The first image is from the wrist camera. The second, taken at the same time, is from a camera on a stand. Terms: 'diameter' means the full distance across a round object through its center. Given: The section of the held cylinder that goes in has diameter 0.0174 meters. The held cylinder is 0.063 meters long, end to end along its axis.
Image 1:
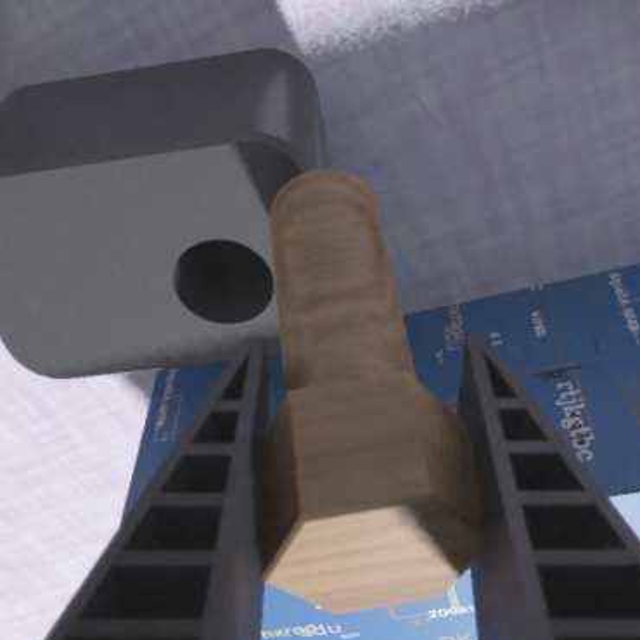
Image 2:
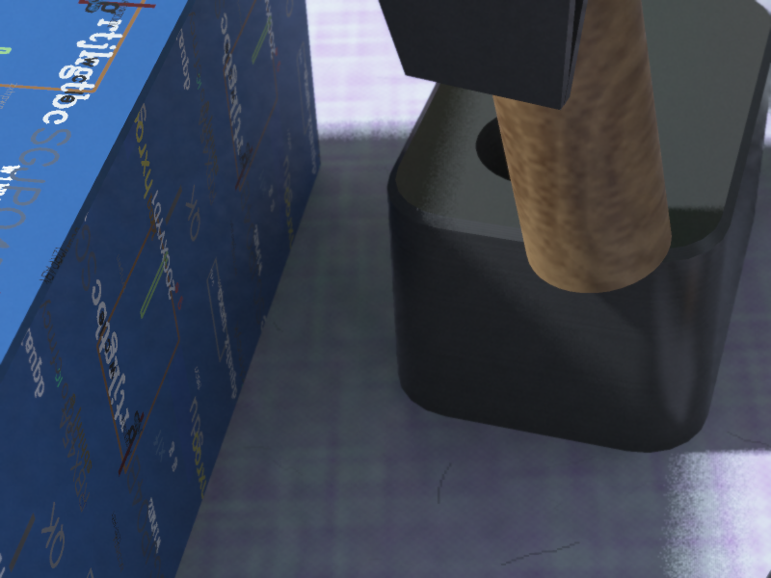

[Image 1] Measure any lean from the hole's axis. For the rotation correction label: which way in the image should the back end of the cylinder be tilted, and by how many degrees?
Left, 8°
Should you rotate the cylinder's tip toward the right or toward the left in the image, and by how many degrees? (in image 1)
Toward the right, 8°
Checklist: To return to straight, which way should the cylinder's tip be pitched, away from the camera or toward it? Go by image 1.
The tip should be pitched 6° away from the camera.
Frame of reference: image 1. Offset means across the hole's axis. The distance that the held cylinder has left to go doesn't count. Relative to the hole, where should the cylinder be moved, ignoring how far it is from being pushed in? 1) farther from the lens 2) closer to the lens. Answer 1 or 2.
1
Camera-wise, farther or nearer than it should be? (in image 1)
Nearer
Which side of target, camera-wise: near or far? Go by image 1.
Near.
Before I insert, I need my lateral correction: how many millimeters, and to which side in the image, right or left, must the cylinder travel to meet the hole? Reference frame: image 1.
15.1 mm, left
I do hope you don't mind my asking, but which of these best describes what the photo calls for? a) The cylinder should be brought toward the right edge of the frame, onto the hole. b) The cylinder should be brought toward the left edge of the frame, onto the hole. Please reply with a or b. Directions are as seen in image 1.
b
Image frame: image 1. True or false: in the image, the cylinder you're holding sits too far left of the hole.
False
